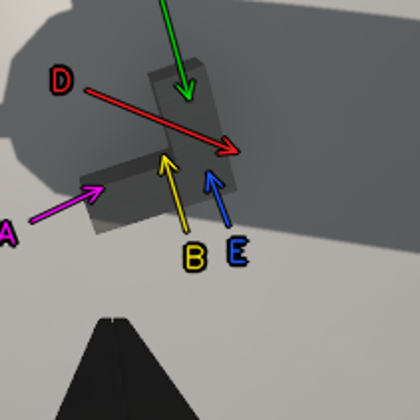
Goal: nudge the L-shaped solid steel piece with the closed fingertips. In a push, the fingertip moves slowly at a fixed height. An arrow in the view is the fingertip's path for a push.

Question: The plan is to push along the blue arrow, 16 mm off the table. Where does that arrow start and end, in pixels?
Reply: From [228, 225] to [209, 173]

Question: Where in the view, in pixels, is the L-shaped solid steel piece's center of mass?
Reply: [166, 157]

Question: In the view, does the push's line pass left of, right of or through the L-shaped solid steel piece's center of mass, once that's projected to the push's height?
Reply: Right of it

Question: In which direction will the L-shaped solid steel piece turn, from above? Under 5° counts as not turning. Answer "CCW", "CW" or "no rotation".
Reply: CCW
